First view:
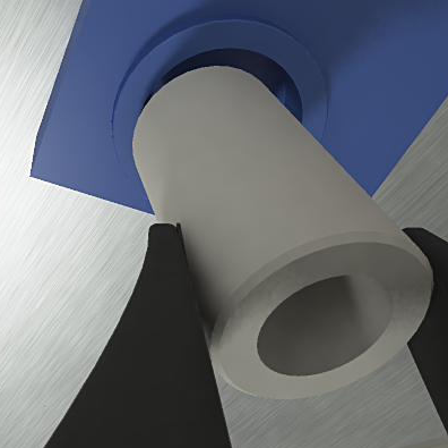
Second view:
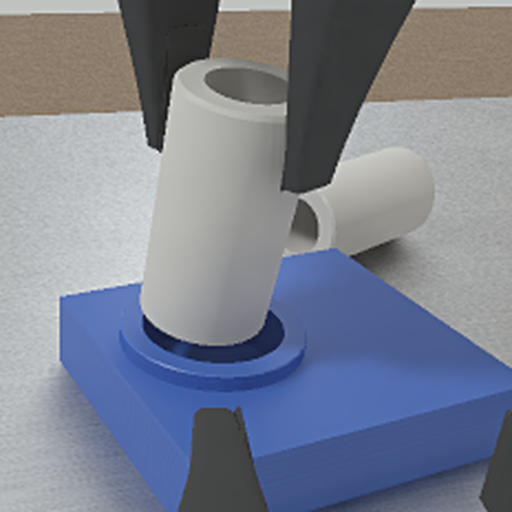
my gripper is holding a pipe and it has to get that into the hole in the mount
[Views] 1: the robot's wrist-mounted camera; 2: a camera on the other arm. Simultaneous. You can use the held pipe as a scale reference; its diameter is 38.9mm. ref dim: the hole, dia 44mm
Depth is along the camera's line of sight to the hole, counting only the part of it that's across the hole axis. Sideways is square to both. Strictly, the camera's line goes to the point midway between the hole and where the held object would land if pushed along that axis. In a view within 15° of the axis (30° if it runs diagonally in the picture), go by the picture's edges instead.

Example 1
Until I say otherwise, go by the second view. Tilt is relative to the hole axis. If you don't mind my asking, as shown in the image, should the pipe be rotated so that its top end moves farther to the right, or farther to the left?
Its top end should move 5° farther to the left.
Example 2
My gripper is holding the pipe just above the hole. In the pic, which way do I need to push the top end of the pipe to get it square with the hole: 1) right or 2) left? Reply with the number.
2
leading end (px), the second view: (202,306)
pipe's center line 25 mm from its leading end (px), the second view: (217,235)
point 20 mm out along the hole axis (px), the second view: (219,265)
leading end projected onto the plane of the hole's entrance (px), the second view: (201,319)
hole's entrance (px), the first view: (219,130)
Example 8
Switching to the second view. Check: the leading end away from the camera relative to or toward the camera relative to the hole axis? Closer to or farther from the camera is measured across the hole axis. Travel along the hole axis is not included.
away
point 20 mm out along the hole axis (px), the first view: (235,167)
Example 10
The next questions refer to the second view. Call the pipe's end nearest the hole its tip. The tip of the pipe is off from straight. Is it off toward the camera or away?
away
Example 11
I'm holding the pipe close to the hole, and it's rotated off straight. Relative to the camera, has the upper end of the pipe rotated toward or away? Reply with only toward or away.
toward
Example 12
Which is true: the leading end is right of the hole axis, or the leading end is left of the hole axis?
left
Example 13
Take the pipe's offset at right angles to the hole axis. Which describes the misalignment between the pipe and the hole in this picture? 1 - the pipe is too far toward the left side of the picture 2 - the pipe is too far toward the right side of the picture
1
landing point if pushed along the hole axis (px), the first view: (202,130)
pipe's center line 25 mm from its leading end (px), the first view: (238,190)
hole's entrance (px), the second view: (212,325)
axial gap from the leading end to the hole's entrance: 5 mm
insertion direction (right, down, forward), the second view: [-0.03, 0.81, 0.59]
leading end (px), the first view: (205,138)
